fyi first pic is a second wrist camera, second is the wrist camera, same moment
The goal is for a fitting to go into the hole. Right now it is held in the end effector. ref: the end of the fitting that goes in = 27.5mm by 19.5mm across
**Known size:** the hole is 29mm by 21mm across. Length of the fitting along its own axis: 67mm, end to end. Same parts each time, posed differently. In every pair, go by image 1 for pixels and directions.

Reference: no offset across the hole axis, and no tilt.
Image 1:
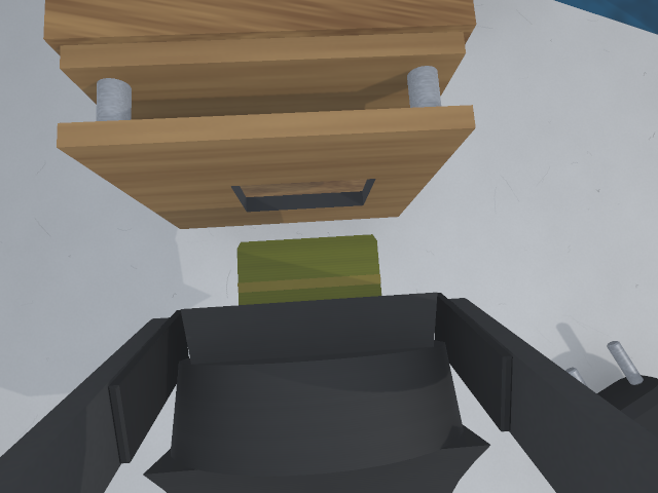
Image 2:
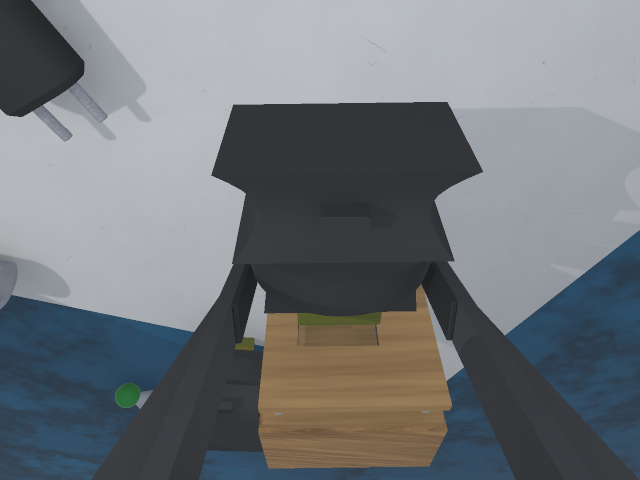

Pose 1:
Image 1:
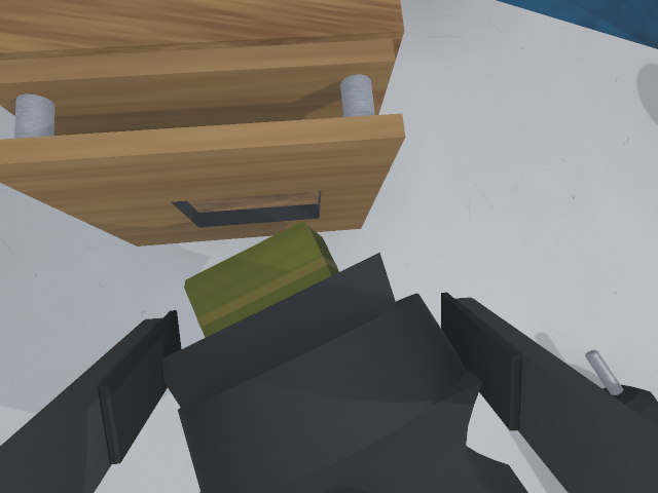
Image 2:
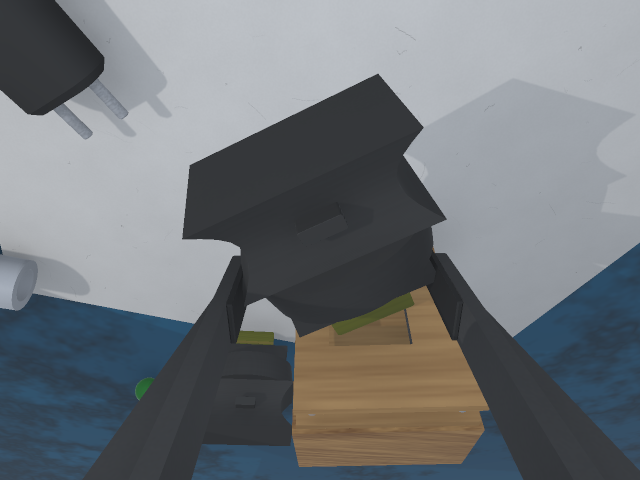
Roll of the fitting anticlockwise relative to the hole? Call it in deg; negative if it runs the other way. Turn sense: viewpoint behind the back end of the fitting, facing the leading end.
11
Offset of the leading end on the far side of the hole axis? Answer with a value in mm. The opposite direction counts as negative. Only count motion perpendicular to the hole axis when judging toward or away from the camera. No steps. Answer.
2.0
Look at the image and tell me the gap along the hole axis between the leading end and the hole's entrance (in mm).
9.2

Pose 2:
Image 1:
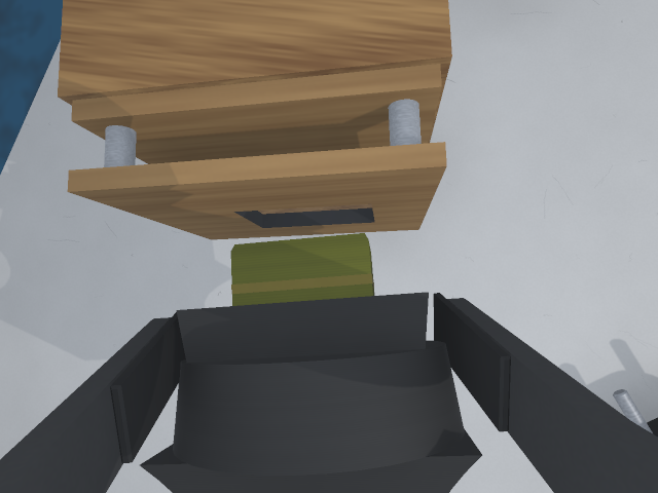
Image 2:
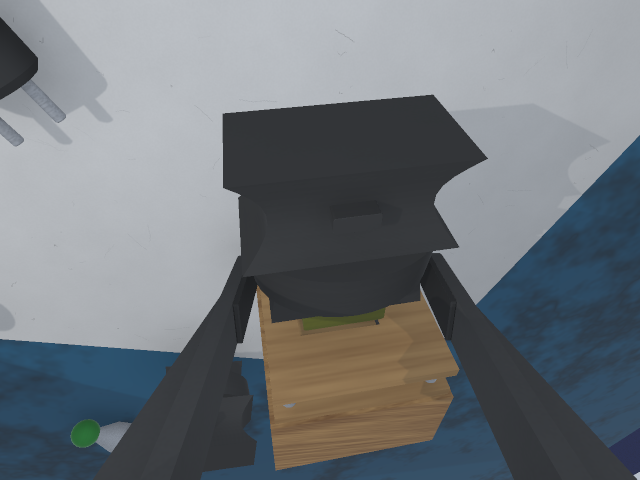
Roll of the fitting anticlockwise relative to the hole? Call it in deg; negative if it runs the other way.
-1
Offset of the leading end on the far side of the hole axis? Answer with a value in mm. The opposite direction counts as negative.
-3.9
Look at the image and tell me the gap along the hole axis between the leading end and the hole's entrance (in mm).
7.1

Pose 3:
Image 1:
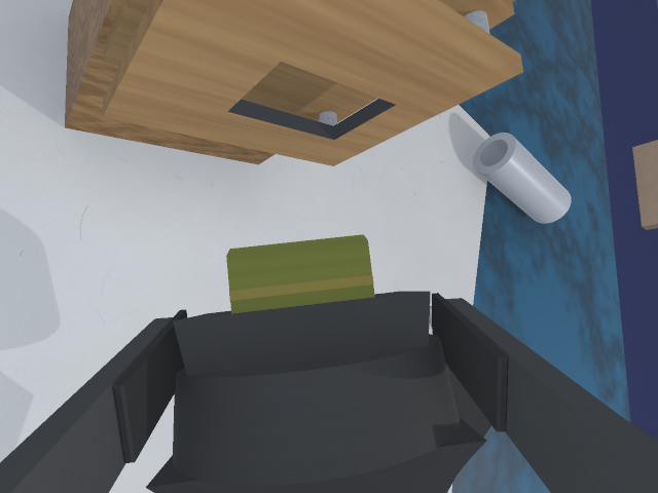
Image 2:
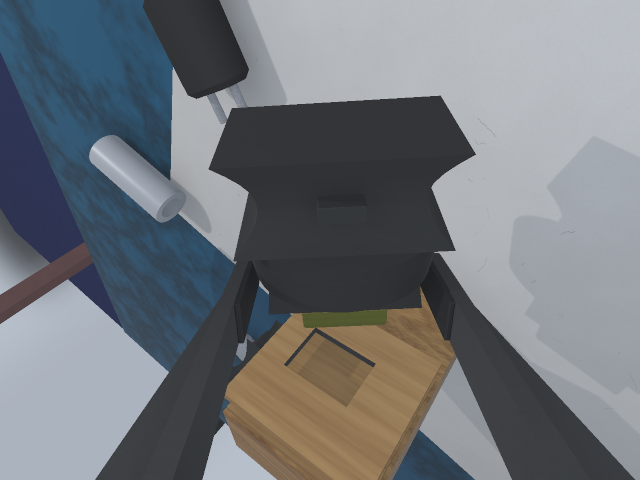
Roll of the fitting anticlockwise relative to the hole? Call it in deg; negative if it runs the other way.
36
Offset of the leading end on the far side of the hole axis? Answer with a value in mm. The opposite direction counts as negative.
6.9
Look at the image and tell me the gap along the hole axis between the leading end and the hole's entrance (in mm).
28.3

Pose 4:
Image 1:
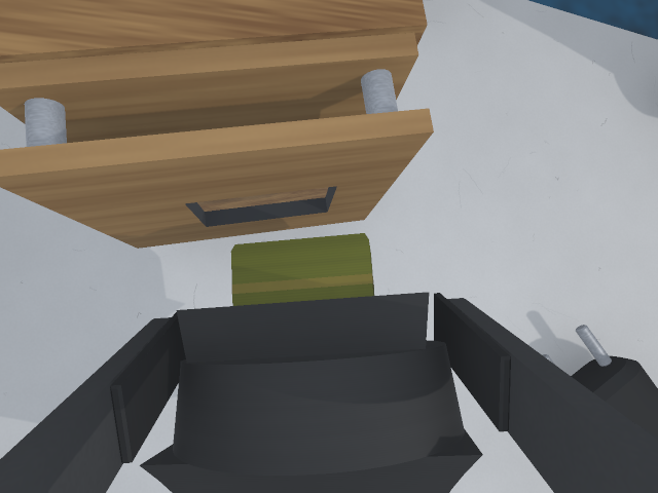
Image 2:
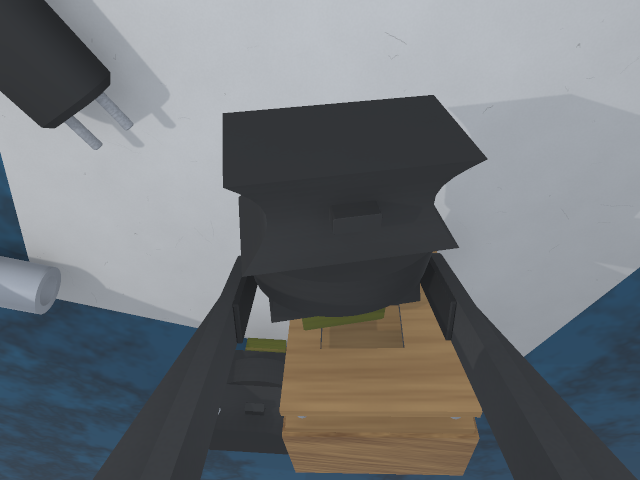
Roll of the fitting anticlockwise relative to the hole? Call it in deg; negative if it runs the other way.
12
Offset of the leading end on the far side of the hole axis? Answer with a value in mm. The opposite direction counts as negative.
2.5
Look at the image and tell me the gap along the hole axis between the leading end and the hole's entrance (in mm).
8.9

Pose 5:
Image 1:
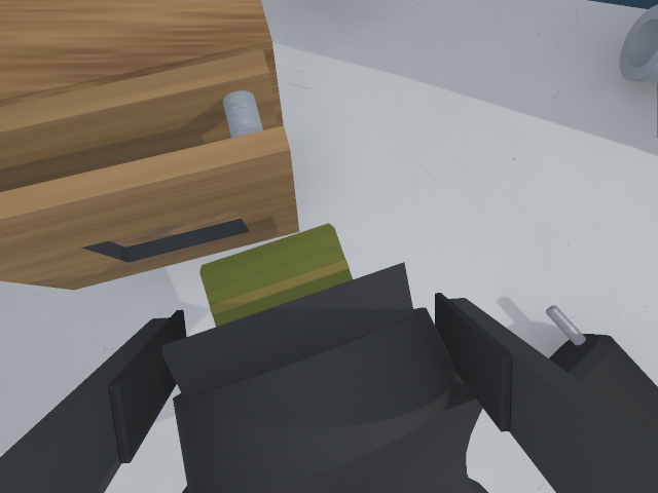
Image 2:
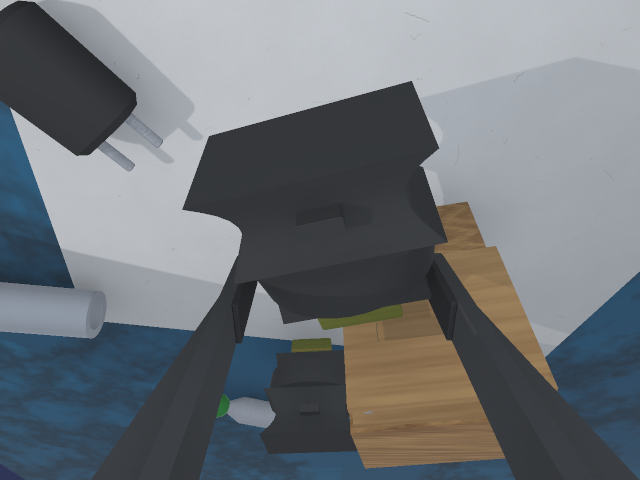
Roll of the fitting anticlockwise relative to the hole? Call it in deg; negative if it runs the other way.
0
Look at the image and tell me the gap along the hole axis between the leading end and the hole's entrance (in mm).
7.4
